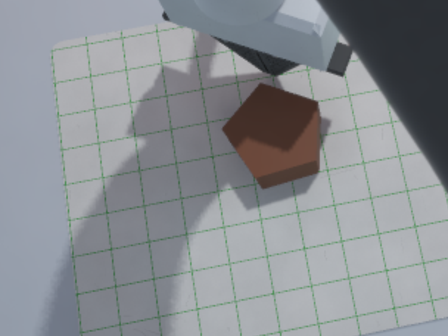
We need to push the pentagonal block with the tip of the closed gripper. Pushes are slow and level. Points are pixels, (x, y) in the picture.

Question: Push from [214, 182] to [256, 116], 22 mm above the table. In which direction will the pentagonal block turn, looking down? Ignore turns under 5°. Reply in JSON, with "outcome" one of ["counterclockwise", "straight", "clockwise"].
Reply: {"outcome": "clockwise"}

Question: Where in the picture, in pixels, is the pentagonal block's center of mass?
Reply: [277, 137]
